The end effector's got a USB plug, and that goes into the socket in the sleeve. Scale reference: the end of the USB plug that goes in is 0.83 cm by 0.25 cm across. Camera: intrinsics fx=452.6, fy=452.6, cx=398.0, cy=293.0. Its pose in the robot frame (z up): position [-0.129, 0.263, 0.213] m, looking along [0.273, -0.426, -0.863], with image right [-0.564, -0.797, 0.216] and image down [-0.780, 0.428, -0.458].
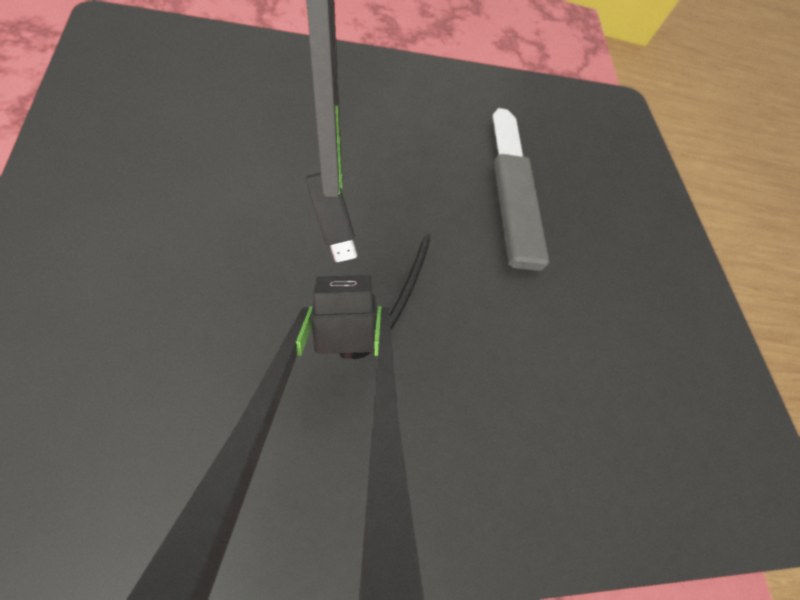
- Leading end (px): (346,258)
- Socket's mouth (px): (343,283)
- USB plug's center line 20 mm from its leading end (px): (329,205)
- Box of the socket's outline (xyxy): [331, 281, 355, 285]
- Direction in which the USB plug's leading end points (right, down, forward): [0.23, 0.86, 0.46]
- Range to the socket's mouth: 16.0 cm

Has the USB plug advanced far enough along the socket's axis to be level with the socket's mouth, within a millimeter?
No
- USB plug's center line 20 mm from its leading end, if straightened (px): (343,203)
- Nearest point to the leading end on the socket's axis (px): (342,263)
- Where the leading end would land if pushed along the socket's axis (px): (347,278)

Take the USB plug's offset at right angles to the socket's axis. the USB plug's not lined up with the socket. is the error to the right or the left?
to the right

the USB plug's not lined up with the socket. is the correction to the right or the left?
to the left

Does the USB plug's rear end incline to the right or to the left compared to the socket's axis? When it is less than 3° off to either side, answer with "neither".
Left

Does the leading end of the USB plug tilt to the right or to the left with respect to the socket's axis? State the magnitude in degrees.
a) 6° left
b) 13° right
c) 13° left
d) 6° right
b

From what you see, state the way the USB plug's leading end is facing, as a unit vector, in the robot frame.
[-0.67, -0.01, -0.74]

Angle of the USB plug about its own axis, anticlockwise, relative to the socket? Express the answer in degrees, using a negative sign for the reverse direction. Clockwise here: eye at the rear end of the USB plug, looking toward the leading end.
-3

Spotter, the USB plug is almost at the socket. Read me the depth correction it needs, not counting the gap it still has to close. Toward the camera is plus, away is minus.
+4.0 mm

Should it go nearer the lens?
Yes

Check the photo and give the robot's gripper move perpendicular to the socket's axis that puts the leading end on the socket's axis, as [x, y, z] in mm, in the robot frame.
[-1.9, 3.2, 2.1]
